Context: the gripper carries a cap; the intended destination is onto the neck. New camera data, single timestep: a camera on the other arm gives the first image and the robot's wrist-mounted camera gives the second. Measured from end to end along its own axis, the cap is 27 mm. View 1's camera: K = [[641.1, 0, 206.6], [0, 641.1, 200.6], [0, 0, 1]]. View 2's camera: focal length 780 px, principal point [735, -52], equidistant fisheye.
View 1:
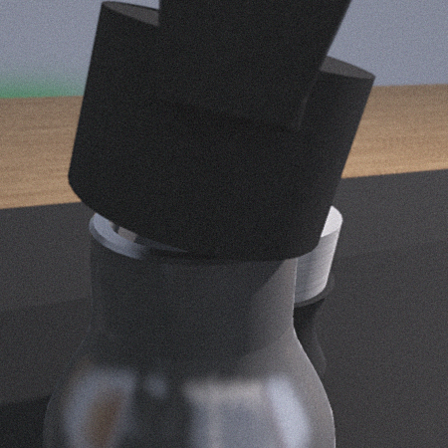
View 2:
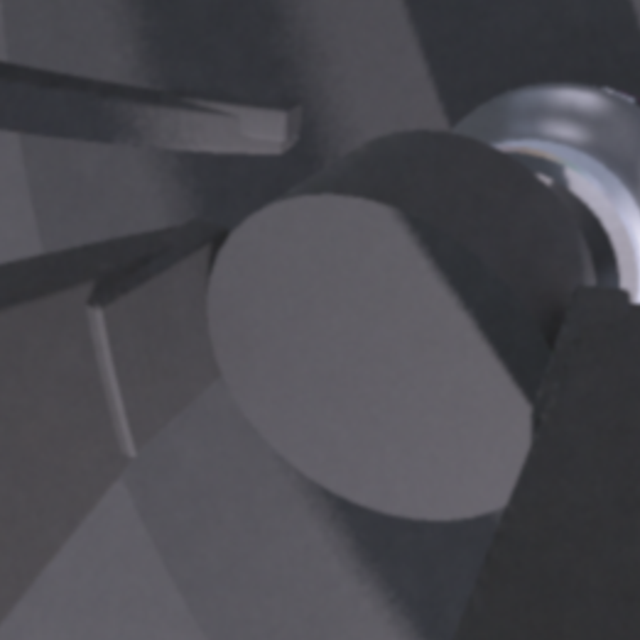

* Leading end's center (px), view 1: [195, 201]
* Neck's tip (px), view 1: [194, 218]
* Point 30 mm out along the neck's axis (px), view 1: [199, 48]
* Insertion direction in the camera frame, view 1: [-0.03, 0.95, 0.32]
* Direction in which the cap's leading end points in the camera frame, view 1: [-0.25, 0.91, 0.32]
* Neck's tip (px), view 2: [512, 274]
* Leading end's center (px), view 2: [444, 275]
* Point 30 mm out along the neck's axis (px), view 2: [453, 331]
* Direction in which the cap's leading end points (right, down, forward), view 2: [-0.04, -0.03, 1.00]
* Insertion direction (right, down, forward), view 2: [-0.06, 0.20, 0.98]
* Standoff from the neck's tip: 6.1 mm
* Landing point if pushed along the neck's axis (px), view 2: [457, 267]
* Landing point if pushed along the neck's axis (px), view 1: [194, 235]
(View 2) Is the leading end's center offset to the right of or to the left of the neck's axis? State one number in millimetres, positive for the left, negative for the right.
8.3
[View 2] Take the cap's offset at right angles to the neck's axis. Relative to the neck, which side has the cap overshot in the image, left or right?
Left
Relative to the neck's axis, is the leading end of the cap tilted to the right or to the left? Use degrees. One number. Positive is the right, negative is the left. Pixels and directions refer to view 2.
1
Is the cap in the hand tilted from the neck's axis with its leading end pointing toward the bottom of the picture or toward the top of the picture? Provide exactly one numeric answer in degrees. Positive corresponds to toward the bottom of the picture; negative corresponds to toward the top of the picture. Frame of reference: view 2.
-13
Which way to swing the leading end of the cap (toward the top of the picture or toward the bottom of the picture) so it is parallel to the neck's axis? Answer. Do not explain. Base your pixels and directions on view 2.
Down
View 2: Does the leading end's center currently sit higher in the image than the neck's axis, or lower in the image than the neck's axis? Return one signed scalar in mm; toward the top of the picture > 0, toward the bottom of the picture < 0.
0.5
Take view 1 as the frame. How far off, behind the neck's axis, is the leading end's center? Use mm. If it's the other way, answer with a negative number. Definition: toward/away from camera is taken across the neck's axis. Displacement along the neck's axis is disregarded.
-8.3
